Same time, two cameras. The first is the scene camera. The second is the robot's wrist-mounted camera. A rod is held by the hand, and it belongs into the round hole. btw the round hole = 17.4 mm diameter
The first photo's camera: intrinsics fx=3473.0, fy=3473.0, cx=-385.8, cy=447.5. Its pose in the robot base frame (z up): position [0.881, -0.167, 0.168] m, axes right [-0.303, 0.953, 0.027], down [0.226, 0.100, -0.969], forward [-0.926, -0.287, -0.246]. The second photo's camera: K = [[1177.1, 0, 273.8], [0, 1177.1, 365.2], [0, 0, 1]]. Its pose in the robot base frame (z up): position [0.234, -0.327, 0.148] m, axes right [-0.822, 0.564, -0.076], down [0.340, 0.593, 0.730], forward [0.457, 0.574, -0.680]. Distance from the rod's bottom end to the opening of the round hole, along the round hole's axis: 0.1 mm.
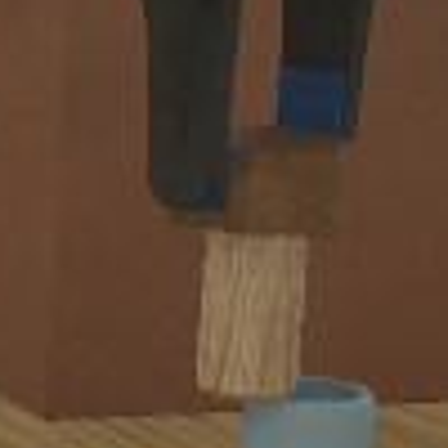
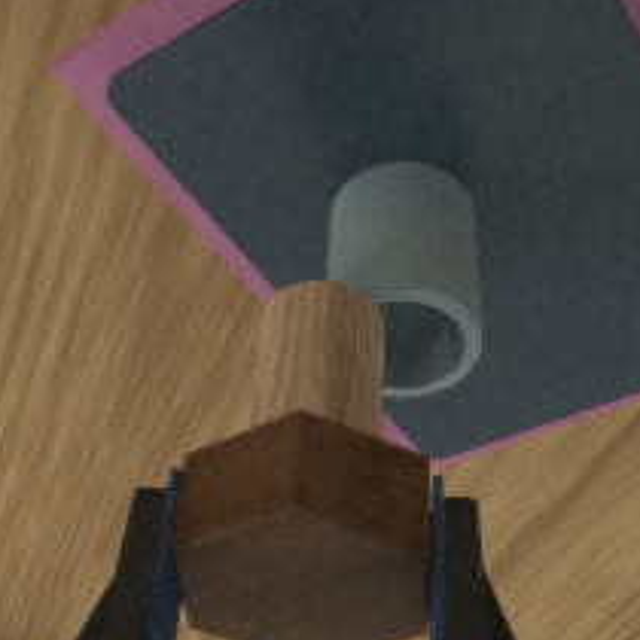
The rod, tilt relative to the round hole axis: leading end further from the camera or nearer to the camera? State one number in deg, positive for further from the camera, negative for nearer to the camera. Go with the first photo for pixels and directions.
0.0
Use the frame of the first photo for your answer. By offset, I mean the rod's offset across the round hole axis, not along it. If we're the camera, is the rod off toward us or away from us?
toward us
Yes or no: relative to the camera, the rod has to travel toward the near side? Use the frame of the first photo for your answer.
No
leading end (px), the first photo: (245, 391)
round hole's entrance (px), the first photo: (309, 390)
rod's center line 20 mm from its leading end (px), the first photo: (254, 276)
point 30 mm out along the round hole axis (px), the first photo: (323, 217)
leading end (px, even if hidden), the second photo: (322, 319)
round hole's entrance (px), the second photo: (401, 346)
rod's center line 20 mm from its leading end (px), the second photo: (314, 432)
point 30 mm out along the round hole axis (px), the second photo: (401, 525)
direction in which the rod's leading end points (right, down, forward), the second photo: [0.08, -0.73, 0.68]
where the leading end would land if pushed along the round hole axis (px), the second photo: (322, 318)
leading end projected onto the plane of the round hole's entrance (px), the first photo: (245, 392)
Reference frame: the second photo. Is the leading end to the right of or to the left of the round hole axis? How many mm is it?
11 mm left
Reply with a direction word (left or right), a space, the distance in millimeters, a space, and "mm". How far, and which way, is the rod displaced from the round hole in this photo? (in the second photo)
left 11 mm
